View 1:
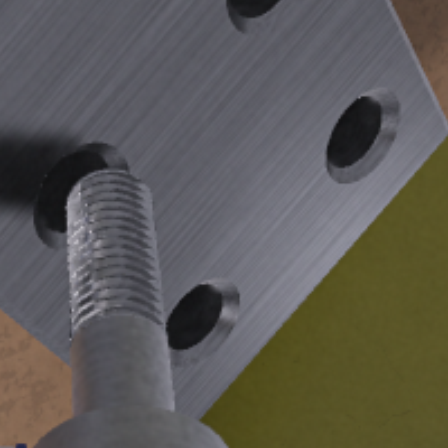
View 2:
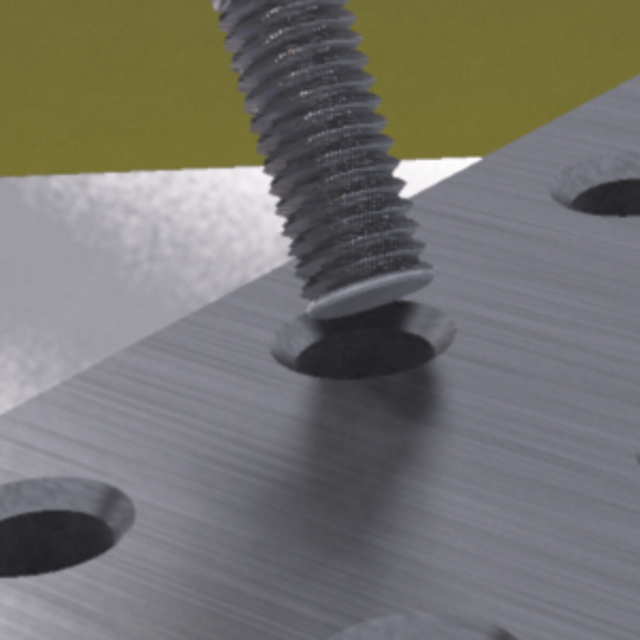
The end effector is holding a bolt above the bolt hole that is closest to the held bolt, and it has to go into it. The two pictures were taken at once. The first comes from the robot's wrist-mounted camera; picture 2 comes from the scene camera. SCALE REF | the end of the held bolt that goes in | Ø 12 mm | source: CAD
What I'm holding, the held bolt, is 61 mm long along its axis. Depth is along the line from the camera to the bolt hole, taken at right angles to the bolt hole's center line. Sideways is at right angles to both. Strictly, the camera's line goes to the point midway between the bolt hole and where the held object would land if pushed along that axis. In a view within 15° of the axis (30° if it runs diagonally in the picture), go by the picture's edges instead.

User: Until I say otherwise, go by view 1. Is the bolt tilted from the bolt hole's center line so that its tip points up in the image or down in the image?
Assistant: up

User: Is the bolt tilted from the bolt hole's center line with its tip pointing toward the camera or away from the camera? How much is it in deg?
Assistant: away, 21°
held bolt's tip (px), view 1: (109, 202)
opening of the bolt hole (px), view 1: (82, 198)
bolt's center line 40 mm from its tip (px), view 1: (123, 416)
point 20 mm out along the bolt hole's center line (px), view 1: (173, 263)
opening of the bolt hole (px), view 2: (362, 338)
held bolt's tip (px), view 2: (371, 298)
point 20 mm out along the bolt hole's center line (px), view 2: (341, 124)
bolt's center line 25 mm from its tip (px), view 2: (289, 28)
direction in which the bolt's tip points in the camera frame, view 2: [0.29, 0.96, -0.08]
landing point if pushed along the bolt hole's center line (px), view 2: (375, 343)
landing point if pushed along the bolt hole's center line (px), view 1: (91, 189)

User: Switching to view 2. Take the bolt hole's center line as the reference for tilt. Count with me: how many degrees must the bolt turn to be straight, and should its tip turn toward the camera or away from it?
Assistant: 33 degrees, away from the camera.

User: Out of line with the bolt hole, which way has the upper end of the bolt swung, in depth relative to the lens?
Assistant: Away from the lens
